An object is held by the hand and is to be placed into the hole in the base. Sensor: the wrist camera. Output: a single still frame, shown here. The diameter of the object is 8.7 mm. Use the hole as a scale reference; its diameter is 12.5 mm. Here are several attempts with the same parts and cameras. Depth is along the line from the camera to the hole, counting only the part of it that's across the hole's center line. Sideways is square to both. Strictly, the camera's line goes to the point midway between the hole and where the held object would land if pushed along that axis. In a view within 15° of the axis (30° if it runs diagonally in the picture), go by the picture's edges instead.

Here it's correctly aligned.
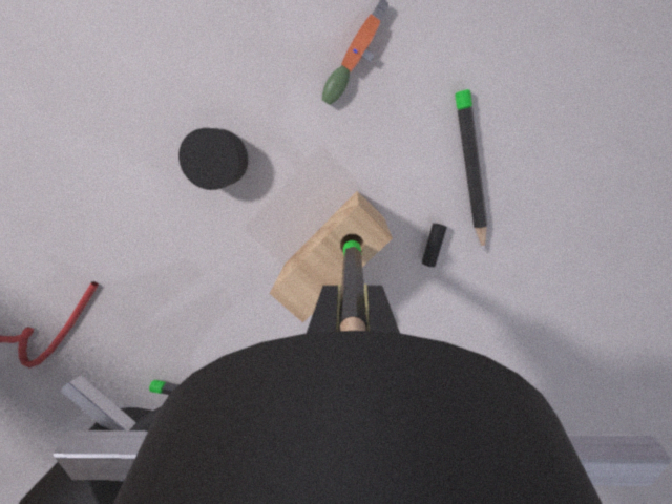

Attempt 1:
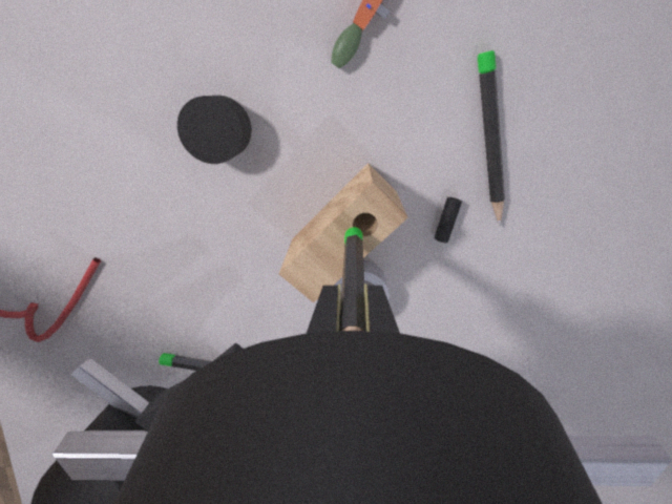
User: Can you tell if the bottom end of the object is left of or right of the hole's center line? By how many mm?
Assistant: left, 5.8 mm
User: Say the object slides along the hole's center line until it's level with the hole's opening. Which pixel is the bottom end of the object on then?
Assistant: [353, 233]
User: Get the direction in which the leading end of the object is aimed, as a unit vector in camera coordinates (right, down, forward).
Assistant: [0.04, -0.40, 0.91]
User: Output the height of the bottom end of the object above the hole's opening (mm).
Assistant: 1.4 mm

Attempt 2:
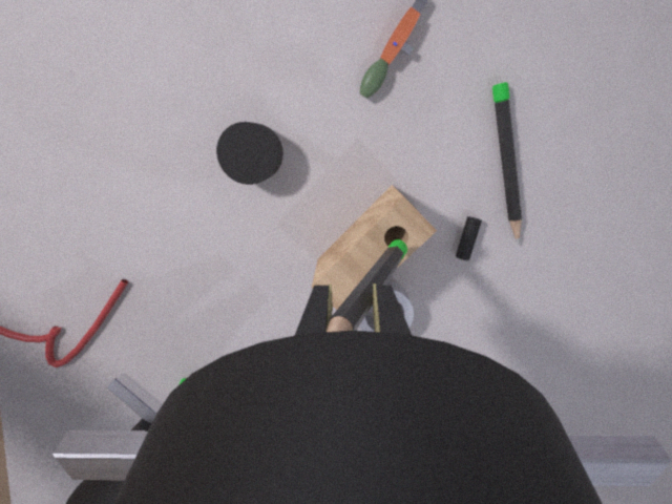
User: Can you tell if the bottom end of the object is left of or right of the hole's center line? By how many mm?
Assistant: left, 1.0 mm
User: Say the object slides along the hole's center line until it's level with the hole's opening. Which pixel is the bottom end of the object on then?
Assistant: [396, 241]
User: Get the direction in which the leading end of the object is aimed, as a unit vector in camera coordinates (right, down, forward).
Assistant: [0.35, -0.29, 0.89]
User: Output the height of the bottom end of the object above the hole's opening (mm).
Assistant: 11.0 mm
